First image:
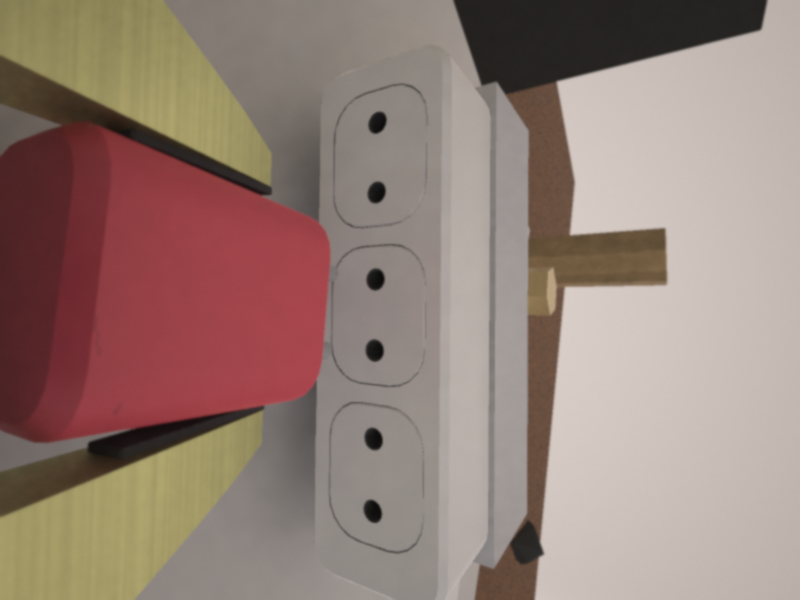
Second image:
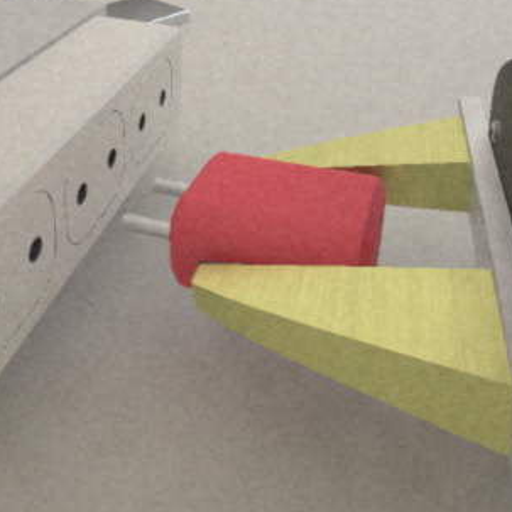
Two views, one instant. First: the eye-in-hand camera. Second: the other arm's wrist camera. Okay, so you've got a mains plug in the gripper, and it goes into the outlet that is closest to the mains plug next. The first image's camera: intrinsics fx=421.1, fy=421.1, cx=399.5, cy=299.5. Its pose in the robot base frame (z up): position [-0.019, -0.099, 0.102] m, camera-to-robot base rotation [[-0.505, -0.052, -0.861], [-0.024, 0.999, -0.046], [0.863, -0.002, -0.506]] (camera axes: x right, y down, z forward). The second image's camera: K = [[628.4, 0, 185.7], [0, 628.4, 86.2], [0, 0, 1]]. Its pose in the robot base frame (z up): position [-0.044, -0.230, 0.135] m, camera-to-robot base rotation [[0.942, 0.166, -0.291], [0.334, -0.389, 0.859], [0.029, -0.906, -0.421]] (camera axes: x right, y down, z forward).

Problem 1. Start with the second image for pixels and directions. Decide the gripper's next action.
Tilt the mains plug's tail end 6° to the far side, pivoting on its tip. Shift the mains plug 0.46 cm toward the top of the picture and 0.26 cm to the near side. Then slide it straight in.

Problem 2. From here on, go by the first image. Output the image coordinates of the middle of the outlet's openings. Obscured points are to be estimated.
(375, 314)

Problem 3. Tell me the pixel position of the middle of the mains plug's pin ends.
(329, 312)

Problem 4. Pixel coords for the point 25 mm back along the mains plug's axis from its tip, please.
(253, 303)

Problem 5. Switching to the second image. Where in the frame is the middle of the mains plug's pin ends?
(139, 201)

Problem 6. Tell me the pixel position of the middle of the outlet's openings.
(97, 175)

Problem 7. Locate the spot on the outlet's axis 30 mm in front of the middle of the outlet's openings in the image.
(202, 197)

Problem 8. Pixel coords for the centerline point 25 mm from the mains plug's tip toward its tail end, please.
(227, 219)

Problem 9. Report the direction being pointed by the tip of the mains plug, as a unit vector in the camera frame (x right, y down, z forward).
[-0.93, -0.12, 0.36]

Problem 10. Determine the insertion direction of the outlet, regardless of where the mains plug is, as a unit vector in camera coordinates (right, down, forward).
[-0.95, -0.16, 0.27]

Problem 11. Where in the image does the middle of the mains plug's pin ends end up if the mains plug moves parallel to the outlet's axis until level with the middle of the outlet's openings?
(97, 192)

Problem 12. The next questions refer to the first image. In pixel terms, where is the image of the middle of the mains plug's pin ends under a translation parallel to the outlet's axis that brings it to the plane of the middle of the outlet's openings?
(359, 312)
